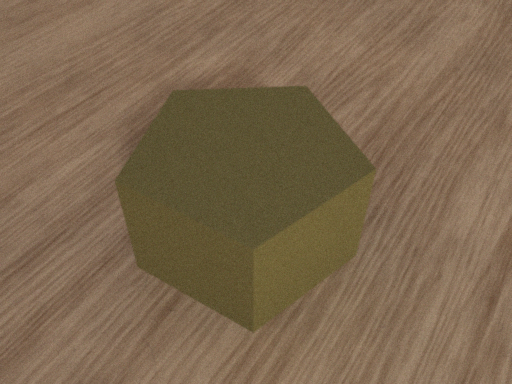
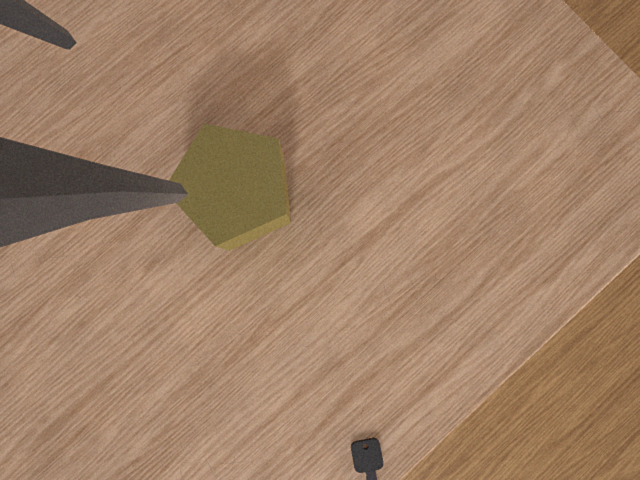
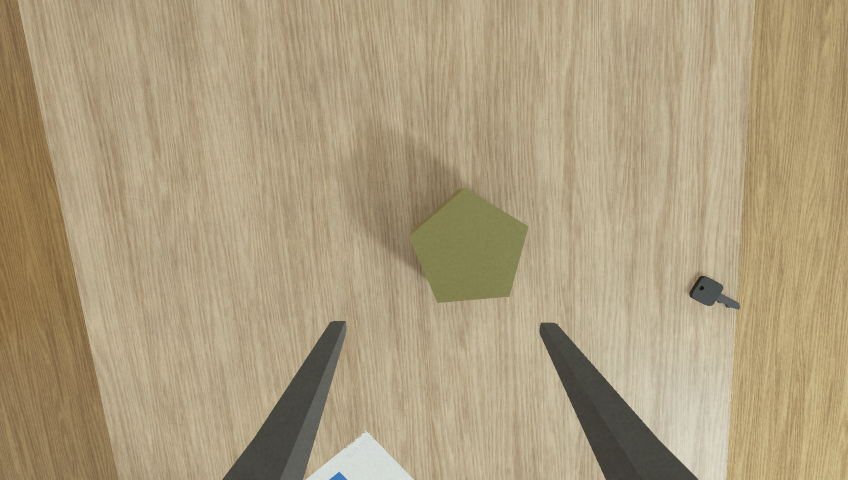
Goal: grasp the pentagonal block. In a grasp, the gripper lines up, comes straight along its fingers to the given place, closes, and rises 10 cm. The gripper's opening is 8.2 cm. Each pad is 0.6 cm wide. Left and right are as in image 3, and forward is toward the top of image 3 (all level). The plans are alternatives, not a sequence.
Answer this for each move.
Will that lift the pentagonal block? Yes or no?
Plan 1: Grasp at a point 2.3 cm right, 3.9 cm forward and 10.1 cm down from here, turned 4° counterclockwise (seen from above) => No
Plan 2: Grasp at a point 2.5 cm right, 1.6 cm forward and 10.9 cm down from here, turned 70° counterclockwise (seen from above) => Yes
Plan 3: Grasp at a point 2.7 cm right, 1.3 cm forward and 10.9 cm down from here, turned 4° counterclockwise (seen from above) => Yes
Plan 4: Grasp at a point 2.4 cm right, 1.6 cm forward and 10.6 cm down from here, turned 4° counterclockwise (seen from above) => Yes
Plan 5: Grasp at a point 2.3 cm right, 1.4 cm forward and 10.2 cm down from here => Yes
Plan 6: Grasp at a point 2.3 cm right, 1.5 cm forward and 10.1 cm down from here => Yes
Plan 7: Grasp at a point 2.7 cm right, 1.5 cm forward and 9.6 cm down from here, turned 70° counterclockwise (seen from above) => Yes
